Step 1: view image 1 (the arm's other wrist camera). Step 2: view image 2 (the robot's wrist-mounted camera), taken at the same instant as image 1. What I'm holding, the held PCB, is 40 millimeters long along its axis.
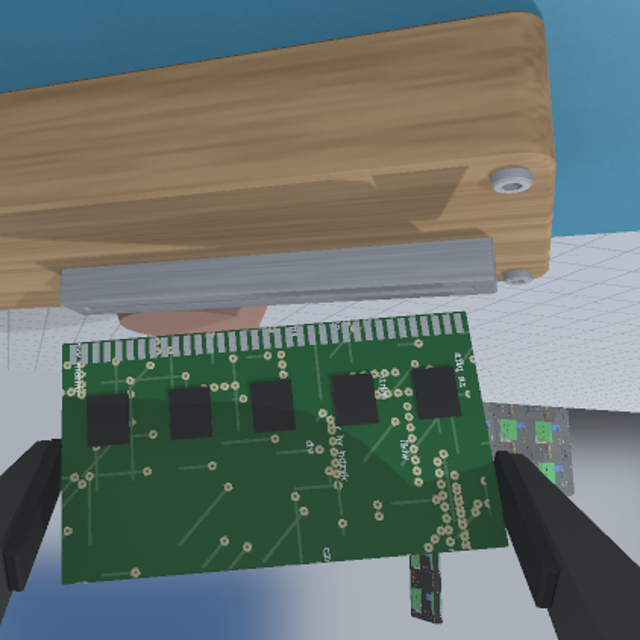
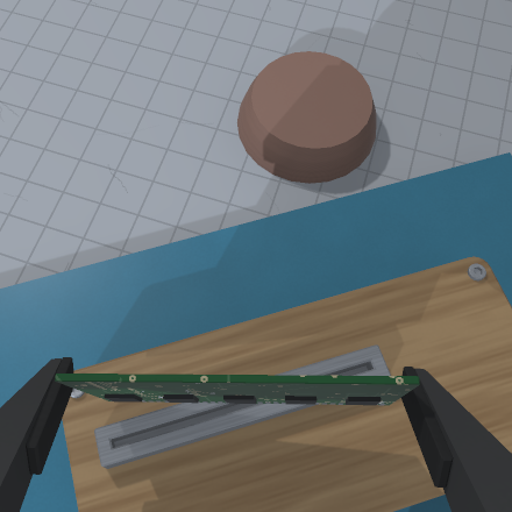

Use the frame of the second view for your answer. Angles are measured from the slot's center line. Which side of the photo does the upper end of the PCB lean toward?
The left.
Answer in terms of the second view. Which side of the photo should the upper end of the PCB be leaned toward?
The right.
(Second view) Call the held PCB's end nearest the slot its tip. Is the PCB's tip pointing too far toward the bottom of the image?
No
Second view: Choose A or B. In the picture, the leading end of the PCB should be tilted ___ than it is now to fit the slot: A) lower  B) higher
A
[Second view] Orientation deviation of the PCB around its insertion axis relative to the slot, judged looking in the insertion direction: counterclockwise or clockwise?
clockwise
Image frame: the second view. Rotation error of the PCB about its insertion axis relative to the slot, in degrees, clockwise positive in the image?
+18
